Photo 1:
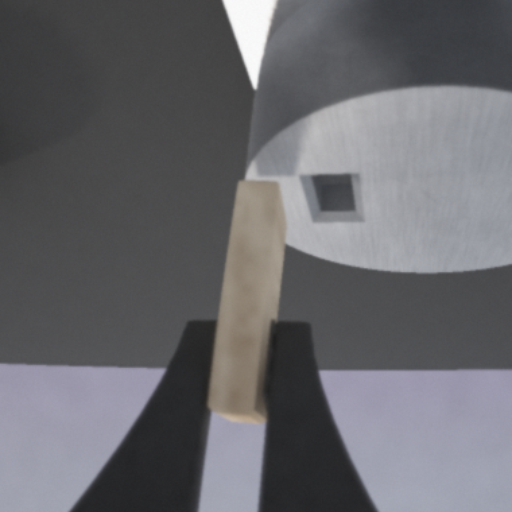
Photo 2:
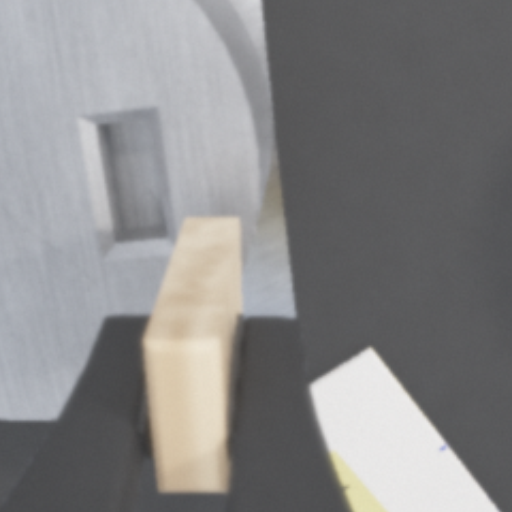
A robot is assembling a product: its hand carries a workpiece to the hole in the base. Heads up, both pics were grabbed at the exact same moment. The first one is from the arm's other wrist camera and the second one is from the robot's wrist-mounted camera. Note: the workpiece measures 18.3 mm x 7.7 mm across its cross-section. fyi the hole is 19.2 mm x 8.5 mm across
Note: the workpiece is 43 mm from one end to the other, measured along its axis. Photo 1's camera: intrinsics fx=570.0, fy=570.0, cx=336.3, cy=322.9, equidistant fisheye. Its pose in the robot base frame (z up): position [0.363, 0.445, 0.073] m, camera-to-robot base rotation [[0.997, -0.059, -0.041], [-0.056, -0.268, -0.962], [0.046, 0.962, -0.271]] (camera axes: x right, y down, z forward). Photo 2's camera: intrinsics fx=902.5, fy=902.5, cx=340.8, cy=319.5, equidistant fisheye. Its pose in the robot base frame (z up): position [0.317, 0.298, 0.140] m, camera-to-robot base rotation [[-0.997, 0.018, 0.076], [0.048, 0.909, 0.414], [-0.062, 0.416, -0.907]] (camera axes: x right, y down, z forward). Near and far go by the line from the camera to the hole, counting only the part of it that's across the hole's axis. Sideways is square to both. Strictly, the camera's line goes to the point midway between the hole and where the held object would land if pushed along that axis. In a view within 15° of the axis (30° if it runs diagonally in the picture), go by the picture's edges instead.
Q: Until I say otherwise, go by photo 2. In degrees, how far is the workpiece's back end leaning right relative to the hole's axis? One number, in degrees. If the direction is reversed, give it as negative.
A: 2.1

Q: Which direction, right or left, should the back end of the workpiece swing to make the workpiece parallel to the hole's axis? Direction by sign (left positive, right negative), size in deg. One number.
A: 2.1

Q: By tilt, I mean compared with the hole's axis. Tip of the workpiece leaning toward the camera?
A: No

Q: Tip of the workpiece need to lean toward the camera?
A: Yes

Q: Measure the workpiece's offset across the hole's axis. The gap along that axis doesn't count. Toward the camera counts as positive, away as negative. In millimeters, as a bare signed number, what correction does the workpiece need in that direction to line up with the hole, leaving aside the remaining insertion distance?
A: 3.9
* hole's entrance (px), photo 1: (334, 200)
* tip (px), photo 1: (265, 200)
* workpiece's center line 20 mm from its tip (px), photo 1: (252, 296)
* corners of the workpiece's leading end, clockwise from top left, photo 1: (244, 179), (275, 181), (283, 219), (255, 217)
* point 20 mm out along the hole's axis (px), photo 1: (331, 285)
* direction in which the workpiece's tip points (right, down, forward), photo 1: [0.07, -0.96, 0.26]
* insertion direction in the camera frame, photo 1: [0.03, -0.96, 0.26]
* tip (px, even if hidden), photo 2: (215, 275)
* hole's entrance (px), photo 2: (129, 185)
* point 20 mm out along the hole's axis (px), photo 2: (97, 227)
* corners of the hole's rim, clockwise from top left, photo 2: (92, 127), (147, 120), (165, 242), (112, 247)
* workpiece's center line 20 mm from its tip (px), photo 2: (203, 332)
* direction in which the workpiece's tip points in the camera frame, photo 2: [-0.06, -0.40, 0.91]
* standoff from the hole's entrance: 6.6 mm
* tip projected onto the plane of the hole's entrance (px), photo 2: (220, 259)
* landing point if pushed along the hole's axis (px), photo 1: (267, 172)
